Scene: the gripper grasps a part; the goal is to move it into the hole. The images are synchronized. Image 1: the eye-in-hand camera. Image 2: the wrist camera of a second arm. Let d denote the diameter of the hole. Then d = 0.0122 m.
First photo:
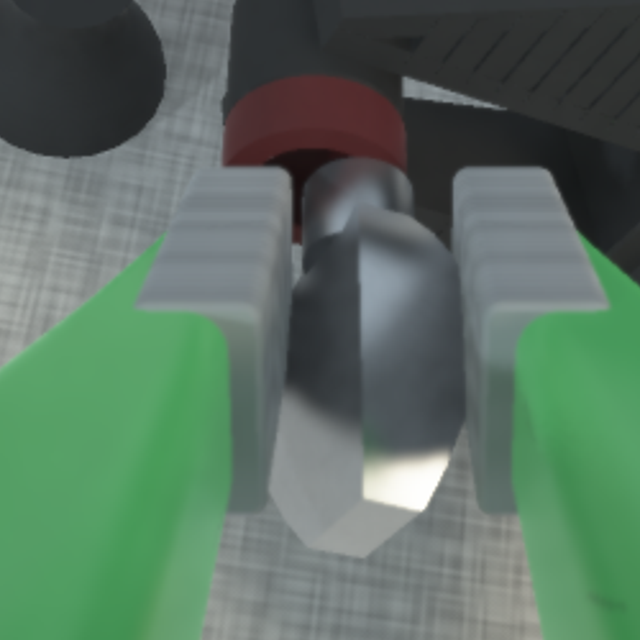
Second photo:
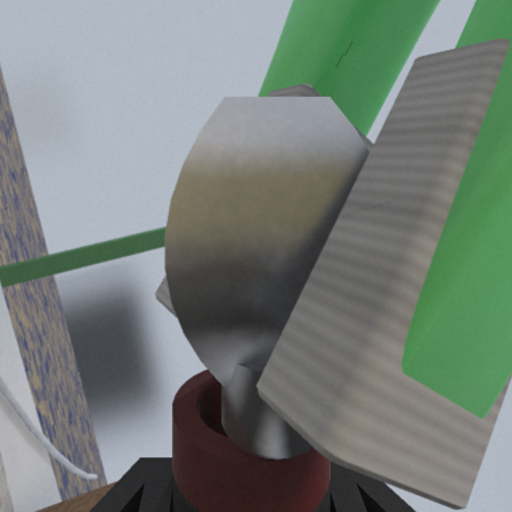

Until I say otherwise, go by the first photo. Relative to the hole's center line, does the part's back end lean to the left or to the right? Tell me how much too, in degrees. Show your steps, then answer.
Tip at [357, 191]
30 mm back along its center line: [362, 474]
If it were straight, that would be at [362, 474]
The difference has a component of 0.0 px to the left
At about 12.12 px/mm, that's 0.0 / 12.12 = 0.0 mm
Its back end leans asin(0.0 / 30) = 0° that way
Answer: 0 degrees
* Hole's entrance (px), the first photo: [314, 190]
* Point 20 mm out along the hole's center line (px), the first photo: [312, 368]
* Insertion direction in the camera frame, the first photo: [-0.03, -0.77, 0.64]
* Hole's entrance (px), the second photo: [250, 403]
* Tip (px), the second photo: [271, 423]
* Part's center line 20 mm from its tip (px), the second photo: [272, 240]
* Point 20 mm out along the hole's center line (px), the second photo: [251, 234]
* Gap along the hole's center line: 0.1 mm
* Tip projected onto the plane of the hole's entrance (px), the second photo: [271, 424]
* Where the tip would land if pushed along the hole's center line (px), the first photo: [357, 189]
